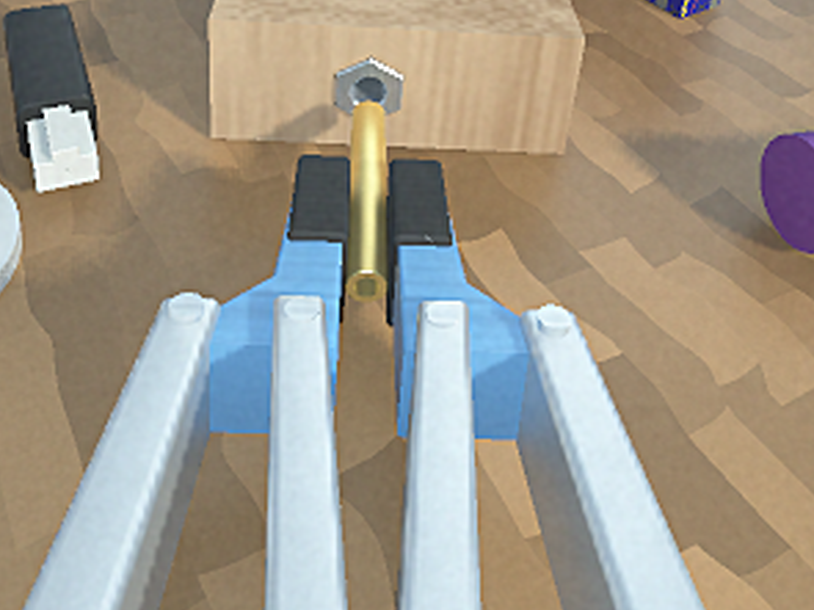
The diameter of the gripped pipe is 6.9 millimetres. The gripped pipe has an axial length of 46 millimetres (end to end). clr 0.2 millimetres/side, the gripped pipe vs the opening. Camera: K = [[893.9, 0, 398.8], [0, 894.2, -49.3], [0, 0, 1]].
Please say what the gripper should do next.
It's lined up and straight, so slide it straight in.

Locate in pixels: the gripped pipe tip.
[368, 115]

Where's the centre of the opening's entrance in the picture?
[368, 93]

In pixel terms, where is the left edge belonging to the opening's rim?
[352, 92]

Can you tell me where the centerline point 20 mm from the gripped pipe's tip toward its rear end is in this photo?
[367, 179]

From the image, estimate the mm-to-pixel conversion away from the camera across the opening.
3.9

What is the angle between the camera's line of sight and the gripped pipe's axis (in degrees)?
36°

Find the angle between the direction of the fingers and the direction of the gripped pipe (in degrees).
8°

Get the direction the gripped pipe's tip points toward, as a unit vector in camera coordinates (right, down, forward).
[-0.02, -0.43, 0.90]

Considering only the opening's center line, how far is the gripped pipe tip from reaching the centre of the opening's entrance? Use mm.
7.7 mm

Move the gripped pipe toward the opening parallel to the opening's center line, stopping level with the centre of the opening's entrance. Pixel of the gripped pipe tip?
[368, 93]

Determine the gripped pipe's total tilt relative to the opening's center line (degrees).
0°

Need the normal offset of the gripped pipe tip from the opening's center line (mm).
0.1 mm
